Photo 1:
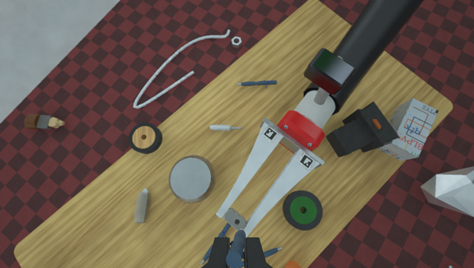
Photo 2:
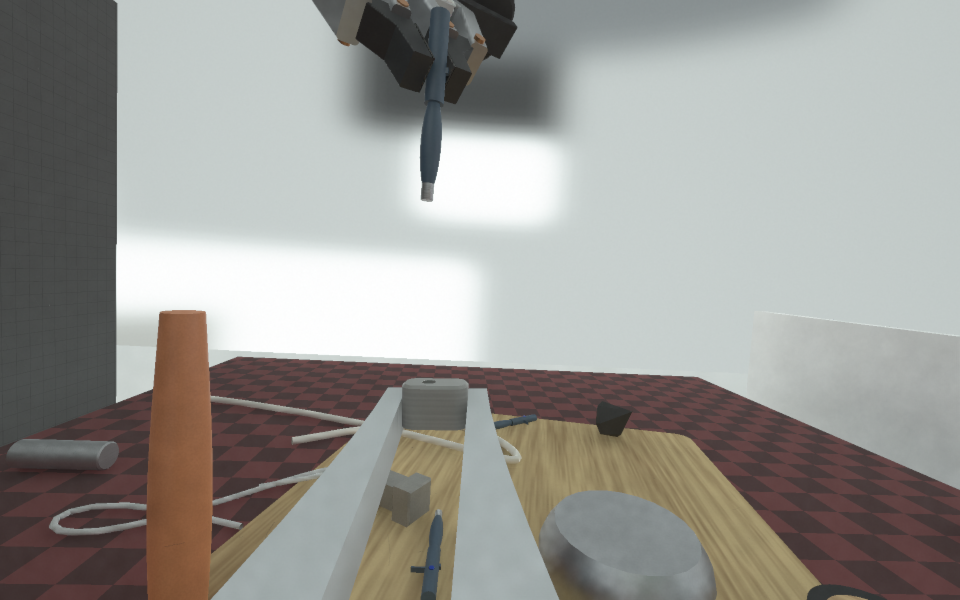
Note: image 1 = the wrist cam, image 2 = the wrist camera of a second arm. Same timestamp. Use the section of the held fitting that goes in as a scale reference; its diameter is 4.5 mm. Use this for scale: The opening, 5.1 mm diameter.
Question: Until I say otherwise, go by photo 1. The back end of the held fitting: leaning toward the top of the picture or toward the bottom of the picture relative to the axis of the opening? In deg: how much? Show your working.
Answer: Tip at (241,231)
50 mm back along its center line: (236,250)
If it were straight, that would be at (243,251)
The difference has a component of 1.4 px toward the top of the picture
At about 2.17 px/mm, that's 1.4 / 2.17 = 0.6 mm
Its back end leans asin(0.6 / 50) = 1° that way, so its tip points toward the bottom of the picture
So: Up, 1°
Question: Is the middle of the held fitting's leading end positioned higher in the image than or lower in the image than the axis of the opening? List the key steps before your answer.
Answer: Tip at (241,231), opening at (237,221)
Gap along the axis ≈ 66.2 mm
Pushed straight in, it lands at (240,218)
Its miss has a component of 3.7 px toward the top of the picture
Scale that way ≈ 1.05 px/mm
Offset = 3.7 / 1.05 = 3.5 mm
So: Higher
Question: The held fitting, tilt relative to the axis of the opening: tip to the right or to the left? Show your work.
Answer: Tip at (241,231)
50 mm back along its center line: (236,250)
If it were straight, that would be at (243,251)
The difference has a component of 7.4 px to the left
At about 1.99 px/mm, that's 7.4 / 1.99 = 3.7 mm
Its back end leans asin(3.7 / 50) = 4° that way, so its tip points to the right
So: Right
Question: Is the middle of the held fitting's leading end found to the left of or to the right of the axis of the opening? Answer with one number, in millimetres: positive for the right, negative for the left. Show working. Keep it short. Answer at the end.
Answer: Tip at (241,231), opening at (237,221)
Gap along the axis ≈ 66.2 mm
Pushed straight in, it lands at (240,218)
Its miss has a component of 3.2 px to the right
Scale that way ≈ 0.99 px/mm
Offset = 3.2 / 0.99 = 3.2 mm
So: +3.2
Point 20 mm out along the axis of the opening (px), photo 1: (237,225)
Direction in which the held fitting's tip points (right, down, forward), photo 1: [0.07, 0.24, 0.97]
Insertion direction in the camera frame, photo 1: [0.00, 0.22, 0.97]
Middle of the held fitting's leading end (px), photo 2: (426,200)
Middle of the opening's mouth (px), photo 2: (429,381)
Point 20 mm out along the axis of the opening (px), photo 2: (429,328)
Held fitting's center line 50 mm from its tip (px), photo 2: (437,57)
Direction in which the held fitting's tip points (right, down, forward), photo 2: [-0.08, 1.00, 0.03]
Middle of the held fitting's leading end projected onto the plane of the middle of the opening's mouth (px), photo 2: (426,385)
